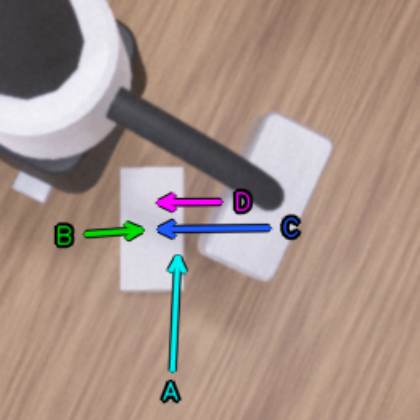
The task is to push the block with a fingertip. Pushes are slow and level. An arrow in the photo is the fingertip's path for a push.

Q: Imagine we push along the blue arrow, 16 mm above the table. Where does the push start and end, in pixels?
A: From [268, 228] to [160, 229]

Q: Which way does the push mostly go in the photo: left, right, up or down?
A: left

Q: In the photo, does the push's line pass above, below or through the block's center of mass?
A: Through it

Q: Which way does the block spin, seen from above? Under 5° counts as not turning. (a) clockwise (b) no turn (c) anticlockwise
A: b
